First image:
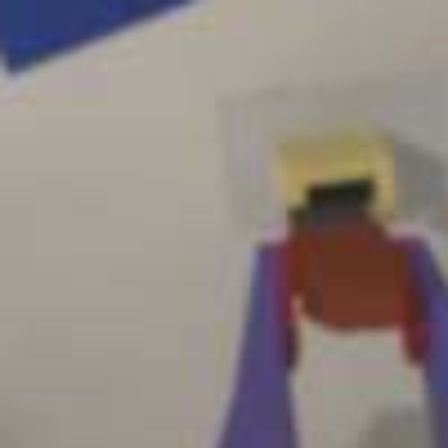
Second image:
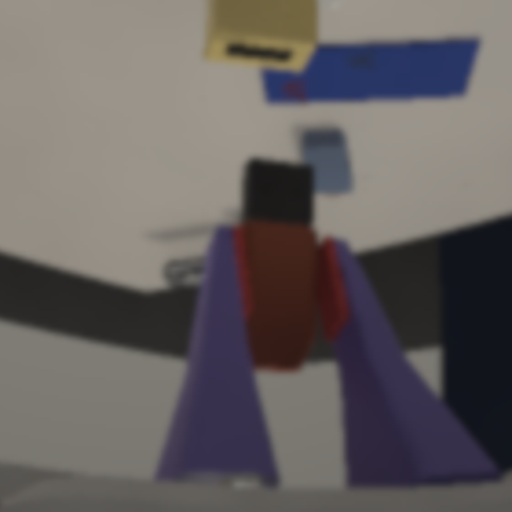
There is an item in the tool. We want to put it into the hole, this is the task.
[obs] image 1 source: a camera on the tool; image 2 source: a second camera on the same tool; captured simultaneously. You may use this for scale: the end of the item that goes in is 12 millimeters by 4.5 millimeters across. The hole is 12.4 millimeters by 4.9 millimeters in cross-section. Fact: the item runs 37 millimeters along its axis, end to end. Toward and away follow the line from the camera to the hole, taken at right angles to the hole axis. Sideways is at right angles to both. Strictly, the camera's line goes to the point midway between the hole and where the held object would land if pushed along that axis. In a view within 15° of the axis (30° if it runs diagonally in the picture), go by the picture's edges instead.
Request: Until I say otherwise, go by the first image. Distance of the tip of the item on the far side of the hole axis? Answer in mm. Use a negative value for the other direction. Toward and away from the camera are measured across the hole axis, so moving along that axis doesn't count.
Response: -4.4

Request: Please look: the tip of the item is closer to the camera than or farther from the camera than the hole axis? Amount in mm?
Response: 4.4 mm closer

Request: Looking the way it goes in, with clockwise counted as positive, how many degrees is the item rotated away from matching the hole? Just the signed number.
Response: +6

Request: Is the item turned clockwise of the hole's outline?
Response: Yes.

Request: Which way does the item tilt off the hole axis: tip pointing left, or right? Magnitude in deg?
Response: 0°

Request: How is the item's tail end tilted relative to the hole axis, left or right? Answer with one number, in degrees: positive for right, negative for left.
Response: 0

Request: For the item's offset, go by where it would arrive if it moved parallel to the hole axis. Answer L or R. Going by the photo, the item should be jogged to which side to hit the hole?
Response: R

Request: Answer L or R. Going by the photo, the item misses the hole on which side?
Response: L

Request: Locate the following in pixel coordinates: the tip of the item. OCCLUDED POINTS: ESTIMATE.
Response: [326, 218]

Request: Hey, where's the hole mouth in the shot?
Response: [341, 194]

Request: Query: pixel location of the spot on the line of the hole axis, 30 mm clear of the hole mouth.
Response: [369, 253]

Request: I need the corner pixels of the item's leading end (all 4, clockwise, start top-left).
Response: [287, 205], [366, 203], [365, 230], [286, 233]

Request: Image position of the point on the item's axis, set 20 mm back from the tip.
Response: [345, 264]

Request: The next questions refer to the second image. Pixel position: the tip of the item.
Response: [278, 164]

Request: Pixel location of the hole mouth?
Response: [259, 53]

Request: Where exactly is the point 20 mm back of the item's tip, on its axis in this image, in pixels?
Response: [274, 273]

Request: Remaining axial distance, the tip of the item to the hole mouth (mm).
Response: 20.4 mm

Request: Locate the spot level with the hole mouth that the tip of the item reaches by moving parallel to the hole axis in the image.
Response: [280, 63]

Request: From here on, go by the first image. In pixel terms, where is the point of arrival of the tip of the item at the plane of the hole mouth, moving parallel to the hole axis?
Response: [311, 181]

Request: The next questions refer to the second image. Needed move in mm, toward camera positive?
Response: 4.0 mm

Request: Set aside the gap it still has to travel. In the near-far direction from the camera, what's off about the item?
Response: It's too far from the camera.
